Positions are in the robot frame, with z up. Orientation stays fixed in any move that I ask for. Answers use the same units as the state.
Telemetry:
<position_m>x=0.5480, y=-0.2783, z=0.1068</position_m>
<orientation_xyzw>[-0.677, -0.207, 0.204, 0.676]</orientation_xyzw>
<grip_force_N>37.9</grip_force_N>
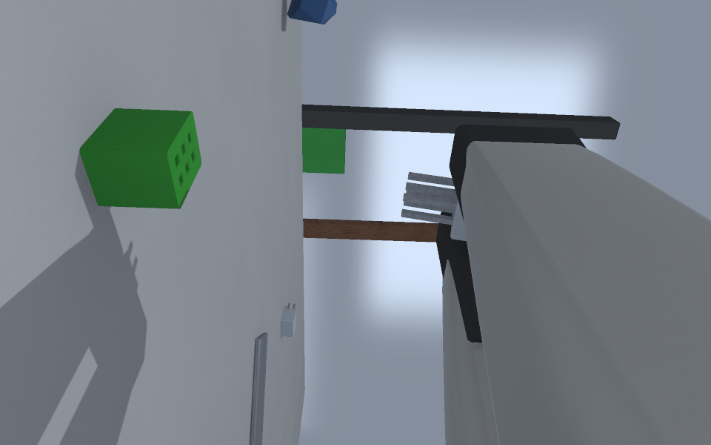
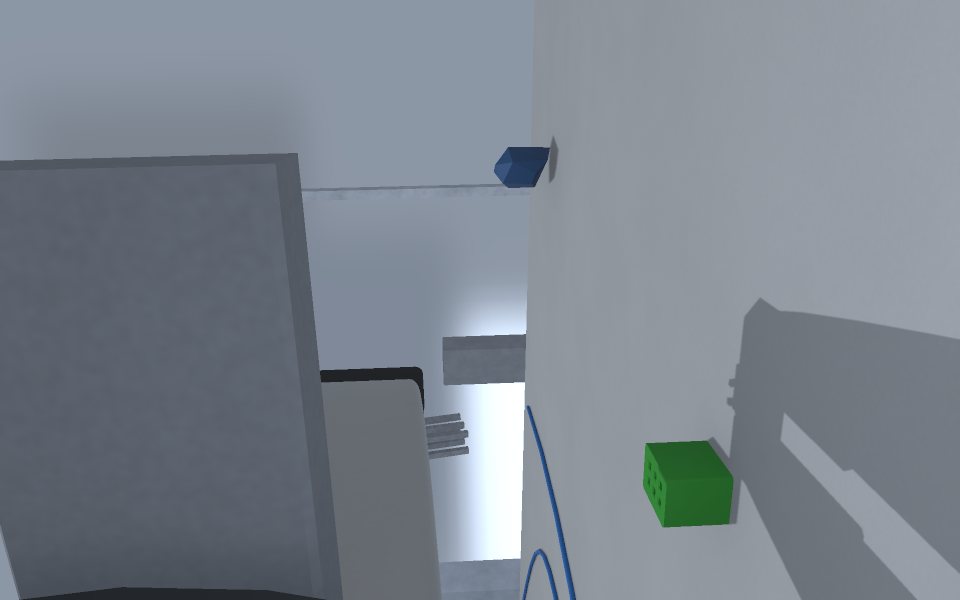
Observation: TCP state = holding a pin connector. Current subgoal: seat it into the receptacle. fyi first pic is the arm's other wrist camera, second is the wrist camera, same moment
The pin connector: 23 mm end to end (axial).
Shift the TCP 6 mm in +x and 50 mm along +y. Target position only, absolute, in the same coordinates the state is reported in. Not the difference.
x=0.5540, y=-0.2283, z=0.1068
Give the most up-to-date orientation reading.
[-0.677, -0.207, 0.204, 0.676]
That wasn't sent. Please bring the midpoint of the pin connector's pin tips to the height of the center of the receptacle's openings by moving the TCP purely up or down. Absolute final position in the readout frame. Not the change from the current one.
x=0.5480, y=-0.2783, z=0.0704
